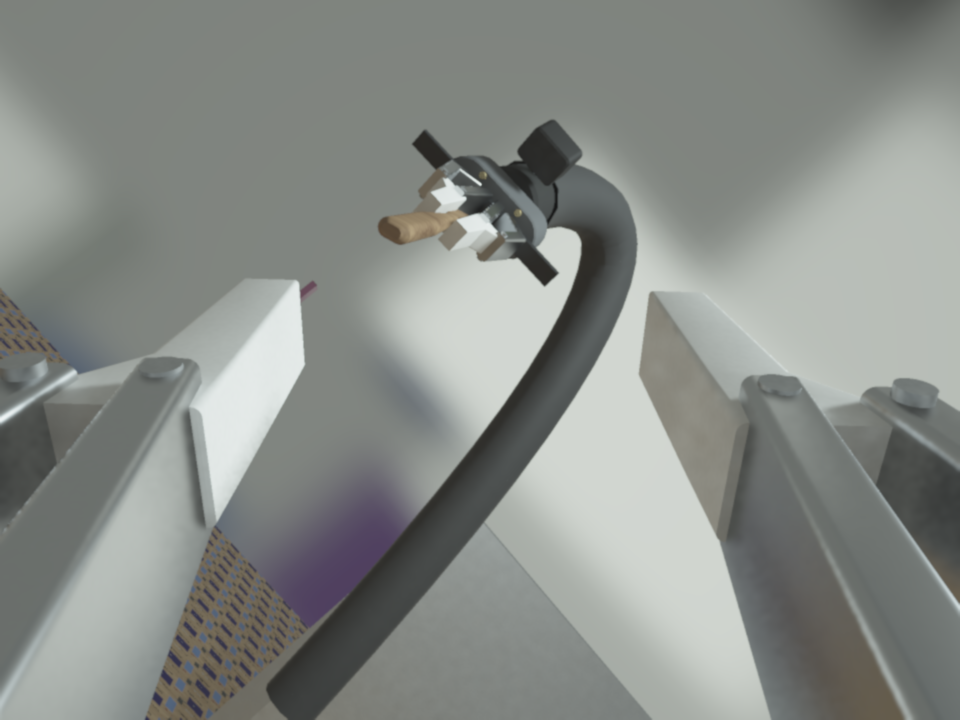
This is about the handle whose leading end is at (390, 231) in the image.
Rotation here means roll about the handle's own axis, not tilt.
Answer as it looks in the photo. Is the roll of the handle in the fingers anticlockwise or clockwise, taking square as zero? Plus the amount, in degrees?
Anticlockwise, 19°
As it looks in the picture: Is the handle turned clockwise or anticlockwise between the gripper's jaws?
Anticlockwise
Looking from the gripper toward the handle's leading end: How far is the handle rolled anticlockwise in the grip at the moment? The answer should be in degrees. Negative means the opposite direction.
-19
